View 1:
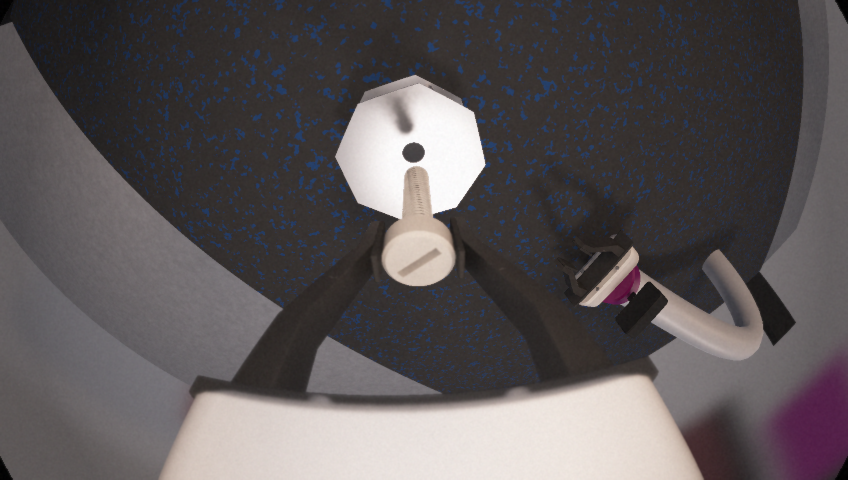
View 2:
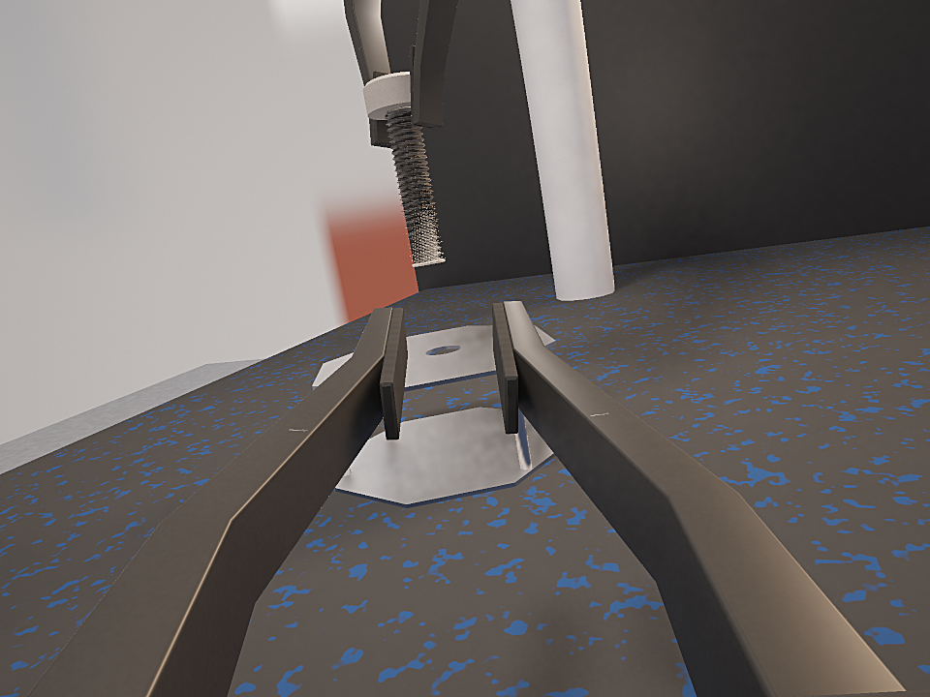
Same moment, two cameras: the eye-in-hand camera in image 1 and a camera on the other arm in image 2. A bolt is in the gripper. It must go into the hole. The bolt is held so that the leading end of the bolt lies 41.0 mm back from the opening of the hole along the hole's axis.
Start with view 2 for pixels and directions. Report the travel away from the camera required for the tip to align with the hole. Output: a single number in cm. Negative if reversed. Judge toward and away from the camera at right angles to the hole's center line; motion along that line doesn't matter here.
-0.05

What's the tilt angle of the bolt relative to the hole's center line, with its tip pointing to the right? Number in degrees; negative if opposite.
0

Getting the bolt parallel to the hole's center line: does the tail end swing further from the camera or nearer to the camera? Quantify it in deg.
nearer, 3°

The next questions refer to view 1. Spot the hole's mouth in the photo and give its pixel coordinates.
(413, 152)

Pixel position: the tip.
(416, 176)

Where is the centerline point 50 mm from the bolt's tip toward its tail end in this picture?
(417, 220)

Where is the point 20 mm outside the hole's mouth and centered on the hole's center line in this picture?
(415, 163)

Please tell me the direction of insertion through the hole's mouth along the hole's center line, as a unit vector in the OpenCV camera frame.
[-0.08, -0.63, 0.77]

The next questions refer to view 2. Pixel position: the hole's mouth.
(443, 350)

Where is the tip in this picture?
(428, 264)

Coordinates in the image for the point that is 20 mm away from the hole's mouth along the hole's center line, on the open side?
(435, 309)

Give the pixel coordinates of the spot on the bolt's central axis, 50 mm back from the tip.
(409, 153)

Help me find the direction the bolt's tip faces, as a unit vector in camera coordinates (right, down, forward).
[0.17, 0.97, 0.16]

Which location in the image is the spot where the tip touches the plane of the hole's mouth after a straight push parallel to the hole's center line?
(444, 349)

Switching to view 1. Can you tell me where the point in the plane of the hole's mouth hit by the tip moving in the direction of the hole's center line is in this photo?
(413, 152)
